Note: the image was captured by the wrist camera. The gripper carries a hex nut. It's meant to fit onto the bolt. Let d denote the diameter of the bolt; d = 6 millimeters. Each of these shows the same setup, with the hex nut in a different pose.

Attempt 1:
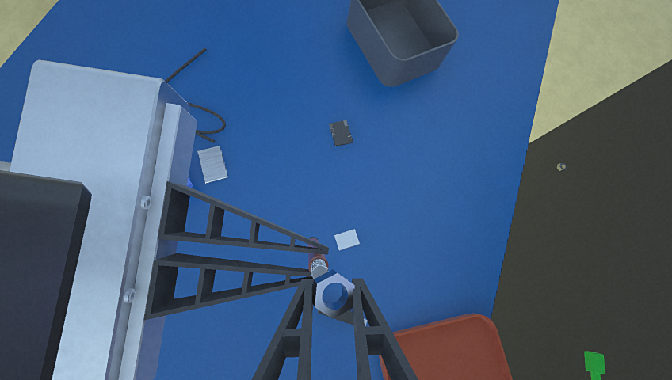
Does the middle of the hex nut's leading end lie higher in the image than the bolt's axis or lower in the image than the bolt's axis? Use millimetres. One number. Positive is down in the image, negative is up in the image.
-0.6

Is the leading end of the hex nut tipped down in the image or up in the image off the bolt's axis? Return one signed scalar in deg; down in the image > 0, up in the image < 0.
-1

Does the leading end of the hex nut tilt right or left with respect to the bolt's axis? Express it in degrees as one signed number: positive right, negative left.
-9

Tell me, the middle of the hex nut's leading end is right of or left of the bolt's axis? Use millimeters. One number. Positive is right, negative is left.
1.4

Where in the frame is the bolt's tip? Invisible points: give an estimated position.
[320, 273]

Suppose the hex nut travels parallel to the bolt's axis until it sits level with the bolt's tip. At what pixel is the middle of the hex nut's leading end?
[324, 271]

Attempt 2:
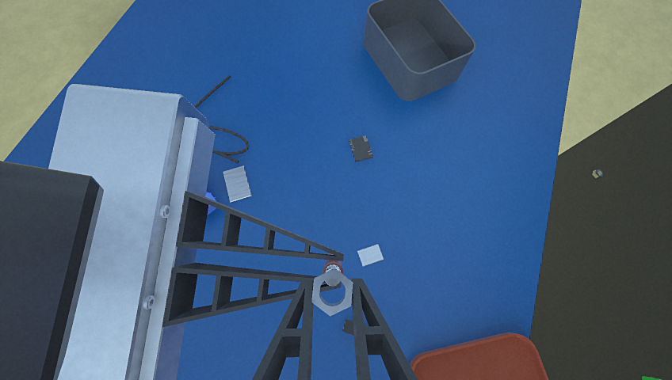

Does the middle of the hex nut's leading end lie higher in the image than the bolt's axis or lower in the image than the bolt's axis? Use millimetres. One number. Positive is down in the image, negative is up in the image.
0.1

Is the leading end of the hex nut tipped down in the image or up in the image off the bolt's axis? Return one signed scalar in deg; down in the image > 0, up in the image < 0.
4

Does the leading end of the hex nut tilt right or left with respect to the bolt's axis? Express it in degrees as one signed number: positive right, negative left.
1

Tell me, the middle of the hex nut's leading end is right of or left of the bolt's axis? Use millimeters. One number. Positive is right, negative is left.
0.0

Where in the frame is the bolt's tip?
[332, 277]

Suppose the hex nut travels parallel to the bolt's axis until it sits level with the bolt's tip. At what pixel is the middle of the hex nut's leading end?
[332, 277]

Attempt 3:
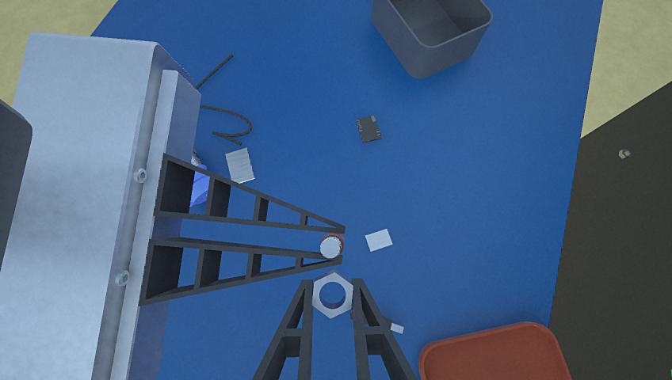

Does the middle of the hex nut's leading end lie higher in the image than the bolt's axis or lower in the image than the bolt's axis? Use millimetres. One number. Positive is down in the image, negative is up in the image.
10.4

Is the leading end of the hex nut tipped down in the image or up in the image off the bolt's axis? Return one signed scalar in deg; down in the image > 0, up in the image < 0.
-2

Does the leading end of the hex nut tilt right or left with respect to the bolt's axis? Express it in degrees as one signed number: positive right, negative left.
-2

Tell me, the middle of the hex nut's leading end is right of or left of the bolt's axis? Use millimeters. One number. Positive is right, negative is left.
0.9

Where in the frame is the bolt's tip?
[330, 248]

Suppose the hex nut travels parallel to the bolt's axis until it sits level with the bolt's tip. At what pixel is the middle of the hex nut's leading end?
[333, 285]

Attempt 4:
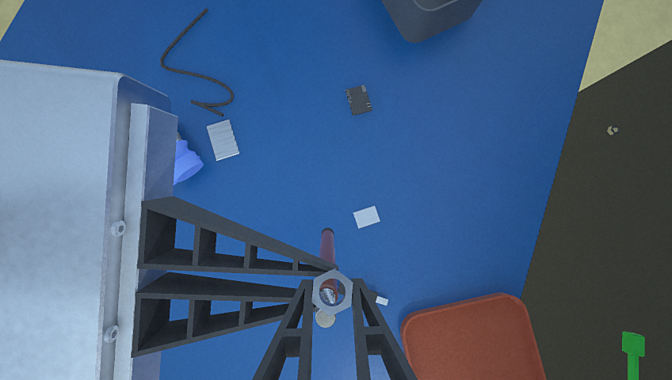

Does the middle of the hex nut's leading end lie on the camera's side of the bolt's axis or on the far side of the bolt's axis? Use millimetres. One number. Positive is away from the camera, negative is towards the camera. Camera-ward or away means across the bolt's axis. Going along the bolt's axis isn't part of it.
-10.4

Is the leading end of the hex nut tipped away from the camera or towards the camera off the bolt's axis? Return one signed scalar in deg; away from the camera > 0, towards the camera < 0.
15

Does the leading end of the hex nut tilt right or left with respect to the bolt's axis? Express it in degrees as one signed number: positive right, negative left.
1

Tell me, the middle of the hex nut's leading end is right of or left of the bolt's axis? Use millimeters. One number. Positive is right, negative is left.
1.9

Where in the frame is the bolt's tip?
[325, 318]

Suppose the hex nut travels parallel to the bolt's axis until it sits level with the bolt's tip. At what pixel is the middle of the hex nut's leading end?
[332, 282]

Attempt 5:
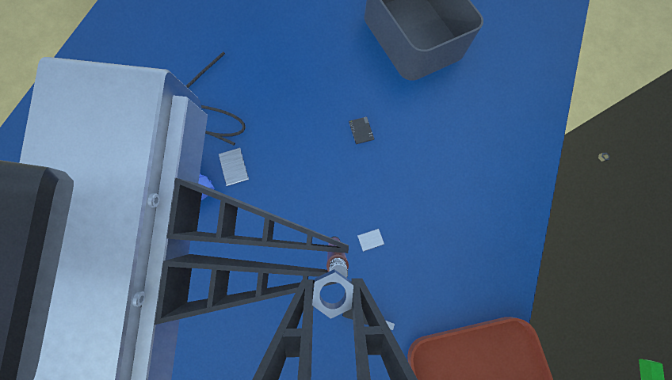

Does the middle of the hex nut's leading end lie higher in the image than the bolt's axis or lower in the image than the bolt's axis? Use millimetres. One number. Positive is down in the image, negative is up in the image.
1.7

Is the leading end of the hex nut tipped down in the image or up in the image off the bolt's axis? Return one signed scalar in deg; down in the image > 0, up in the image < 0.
0

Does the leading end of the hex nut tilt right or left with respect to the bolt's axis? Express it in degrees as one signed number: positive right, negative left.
-2

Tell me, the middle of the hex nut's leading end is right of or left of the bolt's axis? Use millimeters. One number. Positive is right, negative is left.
-2.1

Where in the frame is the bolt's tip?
[338, 273]

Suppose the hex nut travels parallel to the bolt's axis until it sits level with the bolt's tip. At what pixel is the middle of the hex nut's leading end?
[332, 279]

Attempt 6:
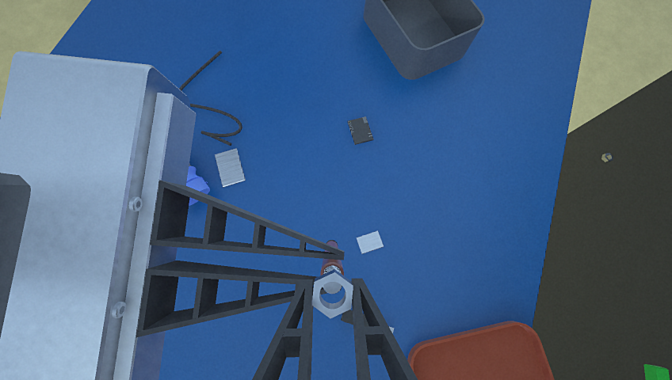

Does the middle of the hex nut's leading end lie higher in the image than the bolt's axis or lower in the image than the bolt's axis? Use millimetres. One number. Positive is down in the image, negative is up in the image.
0.0

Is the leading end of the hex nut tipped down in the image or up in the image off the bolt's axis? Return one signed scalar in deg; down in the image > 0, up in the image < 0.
0

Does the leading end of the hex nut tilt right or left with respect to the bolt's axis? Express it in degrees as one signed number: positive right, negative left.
0

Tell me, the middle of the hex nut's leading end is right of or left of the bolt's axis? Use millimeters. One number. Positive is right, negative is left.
0.0

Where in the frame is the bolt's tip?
[332, 283]

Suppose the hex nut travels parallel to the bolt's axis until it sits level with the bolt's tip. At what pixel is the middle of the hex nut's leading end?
[332, 283]

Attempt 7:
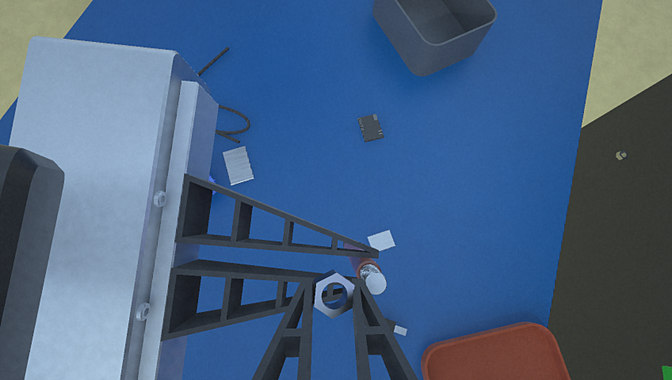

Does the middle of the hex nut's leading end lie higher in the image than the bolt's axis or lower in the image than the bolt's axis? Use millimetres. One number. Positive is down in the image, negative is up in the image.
1.4

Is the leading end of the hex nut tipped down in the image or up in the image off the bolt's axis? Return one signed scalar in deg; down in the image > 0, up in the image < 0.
-1

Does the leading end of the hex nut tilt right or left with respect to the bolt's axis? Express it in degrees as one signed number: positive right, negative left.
-11

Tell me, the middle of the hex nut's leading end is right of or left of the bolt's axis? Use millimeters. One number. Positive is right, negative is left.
-12.1

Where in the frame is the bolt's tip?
[376, 284]

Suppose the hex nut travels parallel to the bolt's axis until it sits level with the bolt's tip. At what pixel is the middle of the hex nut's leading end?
[330, 289]

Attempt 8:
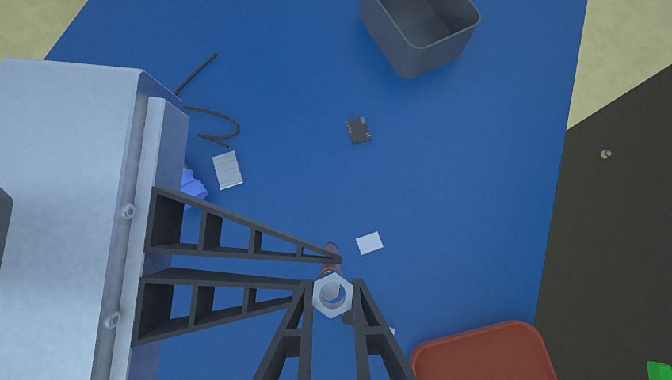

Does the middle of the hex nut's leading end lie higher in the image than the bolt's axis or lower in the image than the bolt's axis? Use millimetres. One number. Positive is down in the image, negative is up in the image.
-1.4

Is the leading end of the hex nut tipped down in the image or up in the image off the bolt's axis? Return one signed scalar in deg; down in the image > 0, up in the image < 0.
0

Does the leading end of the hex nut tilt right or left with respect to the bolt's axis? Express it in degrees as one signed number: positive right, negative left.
0

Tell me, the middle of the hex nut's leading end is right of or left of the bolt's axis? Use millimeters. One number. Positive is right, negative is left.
0.8

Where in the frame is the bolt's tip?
[329, 290]

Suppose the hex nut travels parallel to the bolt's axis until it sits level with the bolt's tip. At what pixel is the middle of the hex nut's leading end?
[332, 285]
